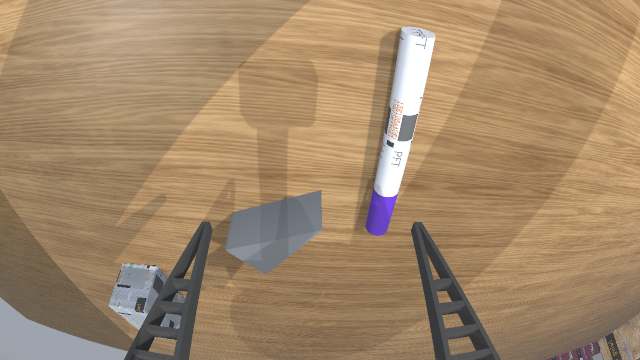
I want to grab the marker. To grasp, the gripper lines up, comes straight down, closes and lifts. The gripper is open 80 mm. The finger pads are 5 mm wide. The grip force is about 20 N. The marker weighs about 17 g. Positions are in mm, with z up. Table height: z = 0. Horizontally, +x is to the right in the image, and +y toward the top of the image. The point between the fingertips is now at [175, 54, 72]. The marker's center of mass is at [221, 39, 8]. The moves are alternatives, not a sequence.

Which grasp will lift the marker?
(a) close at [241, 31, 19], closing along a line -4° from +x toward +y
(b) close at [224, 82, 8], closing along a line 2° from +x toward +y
(b)

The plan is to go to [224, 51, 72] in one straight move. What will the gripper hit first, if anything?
Nothing

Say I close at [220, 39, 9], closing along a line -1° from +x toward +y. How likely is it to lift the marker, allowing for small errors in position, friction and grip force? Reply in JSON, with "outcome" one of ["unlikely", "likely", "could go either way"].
{"outcome": "likely"}

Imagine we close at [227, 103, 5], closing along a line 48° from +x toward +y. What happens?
It slips out as the fingers close.

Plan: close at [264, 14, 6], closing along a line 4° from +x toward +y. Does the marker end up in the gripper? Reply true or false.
false

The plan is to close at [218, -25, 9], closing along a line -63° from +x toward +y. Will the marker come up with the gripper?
No.

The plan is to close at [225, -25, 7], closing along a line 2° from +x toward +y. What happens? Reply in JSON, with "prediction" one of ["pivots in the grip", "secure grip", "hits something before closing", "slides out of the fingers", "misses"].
{"prediction": "secure grip"}

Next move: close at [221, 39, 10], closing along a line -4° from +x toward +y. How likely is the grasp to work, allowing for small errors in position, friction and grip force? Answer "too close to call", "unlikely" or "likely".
too close to call

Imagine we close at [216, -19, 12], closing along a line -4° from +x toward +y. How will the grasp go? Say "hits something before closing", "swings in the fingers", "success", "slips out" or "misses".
hits something before closing
